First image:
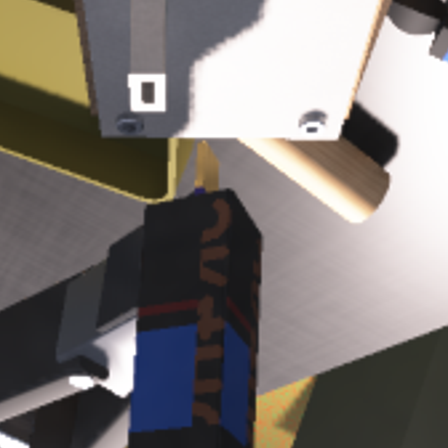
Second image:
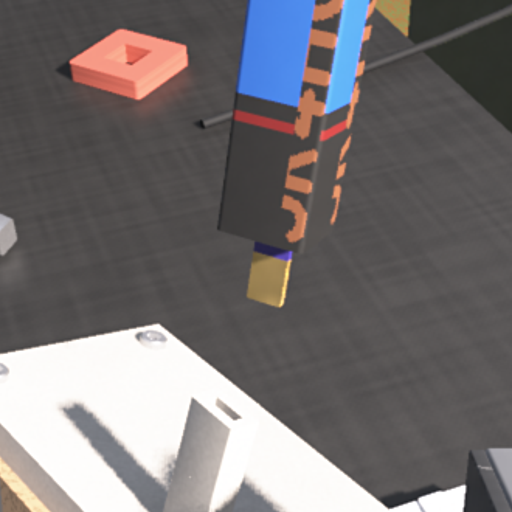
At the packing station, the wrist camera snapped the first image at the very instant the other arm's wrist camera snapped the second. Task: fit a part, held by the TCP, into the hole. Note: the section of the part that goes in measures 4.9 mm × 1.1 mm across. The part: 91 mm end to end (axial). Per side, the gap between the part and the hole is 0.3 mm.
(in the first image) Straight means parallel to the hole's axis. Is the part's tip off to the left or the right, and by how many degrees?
The right, 3°
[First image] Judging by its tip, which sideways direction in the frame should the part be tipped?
Left
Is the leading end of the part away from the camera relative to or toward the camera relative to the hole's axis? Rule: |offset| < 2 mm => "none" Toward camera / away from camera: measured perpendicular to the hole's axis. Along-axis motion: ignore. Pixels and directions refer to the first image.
Toward
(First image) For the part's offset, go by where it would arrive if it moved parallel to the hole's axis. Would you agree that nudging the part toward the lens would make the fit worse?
Yes
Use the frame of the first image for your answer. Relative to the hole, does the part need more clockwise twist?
Yes.
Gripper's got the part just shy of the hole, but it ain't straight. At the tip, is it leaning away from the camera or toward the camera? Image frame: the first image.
Away
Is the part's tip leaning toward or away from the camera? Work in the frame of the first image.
It's leaning away from the camera.
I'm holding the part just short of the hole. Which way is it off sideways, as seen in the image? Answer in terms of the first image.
Right.
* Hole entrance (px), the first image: (147, 92)
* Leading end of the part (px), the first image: (208, 152)
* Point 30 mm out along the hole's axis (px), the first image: (144, 301)
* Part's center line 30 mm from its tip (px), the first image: (196, 367)
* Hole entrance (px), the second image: (225, 408)
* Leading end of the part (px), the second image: (264, 301)
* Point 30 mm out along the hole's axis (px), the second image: (282, 193)
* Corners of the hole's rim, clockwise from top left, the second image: (206, 398), (216, 395), (243, 418), (233, 421)
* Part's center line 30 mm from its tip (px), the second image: (301, 72)
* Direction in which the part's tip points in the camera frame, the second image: [-0.13, 0.88, 0.46]
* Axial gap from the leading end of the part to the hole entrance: 11.7 mm
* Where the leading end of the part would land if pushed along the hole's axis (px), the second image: (244, 376)
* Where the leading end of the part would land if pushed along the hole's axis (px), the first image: (209, 69)
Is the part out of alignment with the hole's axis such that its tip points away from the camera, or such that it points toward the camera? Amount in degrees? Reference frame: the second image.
Toward, 1°
